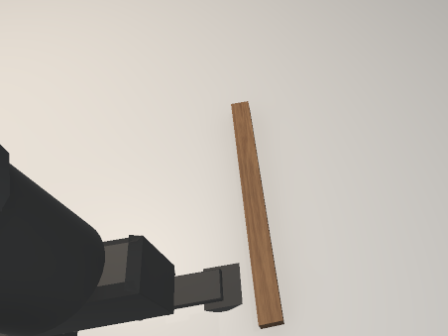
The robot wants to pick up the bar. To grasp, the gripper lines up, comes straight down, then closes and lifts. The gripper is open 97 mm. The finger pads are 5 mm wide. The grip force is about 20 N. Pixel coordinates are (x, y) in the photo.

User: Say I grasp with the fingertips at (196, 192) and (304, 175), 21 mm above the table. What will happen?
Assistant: The fingers miss it, and close on air.
